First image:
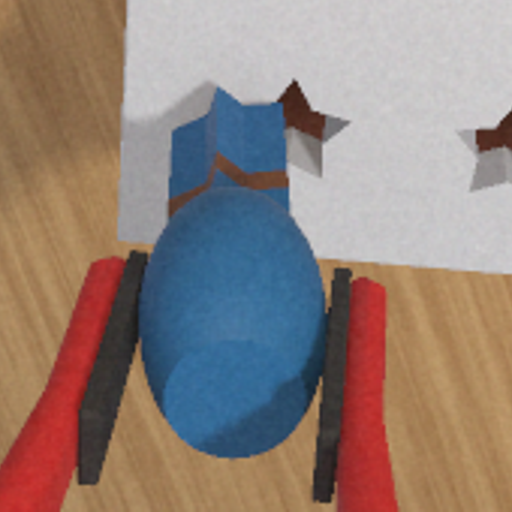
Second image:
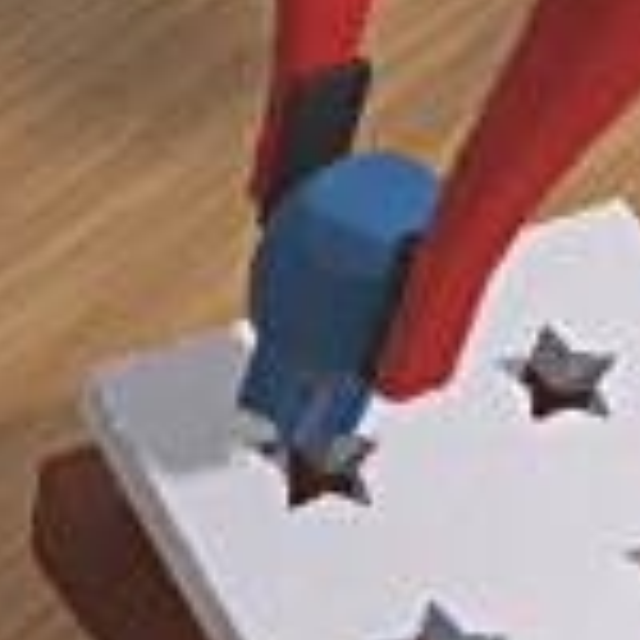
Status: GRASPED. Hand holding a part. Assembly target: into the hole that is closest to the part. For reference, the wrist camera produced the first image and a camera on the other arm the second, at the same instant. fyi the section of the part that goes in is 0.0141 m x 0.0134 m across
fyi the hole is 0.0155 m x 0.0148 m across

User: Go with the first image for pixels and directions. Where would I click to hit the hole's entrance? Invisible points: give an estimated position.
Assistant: (289, 133)
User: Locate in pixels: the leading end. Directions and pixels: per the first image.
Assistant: (232, 128)
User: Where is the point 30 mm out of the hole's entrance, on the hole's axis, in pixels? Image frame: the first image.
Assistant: (262, 301)
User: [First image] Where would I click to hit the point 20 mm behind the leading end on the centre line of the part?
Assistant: (233, 244)
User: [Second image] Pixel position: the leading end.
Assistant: (297, 404)
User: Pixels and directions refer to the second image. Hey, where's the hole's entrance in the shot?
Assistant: (320, 460)
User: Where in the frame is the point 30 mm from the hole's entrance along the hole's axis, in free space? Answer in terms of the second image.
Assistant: (373, 291)
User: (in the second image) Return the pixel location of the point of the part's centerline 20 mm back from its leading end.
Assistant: (332, 317)
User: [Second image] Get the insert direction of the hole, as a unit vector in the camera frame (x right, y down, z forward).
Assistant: [-0.11, 0.54, 0.84]
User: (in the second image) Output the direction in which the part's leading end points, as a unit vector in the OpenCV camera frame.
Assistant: [-0.12, 0.39, 0.91]
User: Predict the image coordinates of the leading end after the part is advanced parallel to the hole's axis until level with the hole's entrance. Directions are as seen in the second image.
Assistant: (295, 410)
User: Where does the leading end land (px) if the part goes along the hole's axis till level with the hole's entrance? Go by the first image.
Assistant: (233, 123)
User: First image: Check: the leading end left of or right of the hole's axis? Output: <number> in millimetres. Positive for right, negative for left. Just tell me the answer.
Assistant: -7
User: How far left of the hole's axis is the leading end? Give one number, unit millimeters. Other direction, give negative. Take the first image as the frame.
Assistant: +7
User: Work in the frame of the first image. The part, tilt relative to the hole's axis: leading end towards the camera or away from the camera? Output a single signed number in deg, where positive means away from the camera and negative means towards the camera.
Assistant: -3
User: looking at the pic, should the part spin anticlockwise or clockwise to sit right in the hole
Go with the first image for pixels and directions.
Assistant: clockwise
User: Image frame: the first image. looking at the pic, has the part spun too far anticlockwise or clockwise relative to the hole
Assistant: anticlockwise
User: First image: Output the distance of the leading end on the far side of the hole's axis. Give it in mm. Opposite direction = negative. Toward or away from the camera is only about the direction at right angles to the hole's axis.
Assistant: 0
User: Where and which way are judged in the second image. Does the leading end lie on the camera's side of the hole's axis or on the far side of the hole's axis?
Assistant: far side
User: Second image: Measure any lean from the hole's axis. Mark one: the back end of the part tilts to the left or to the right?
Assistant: right
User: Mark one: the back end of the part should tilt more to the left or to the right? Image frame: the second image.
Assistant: left
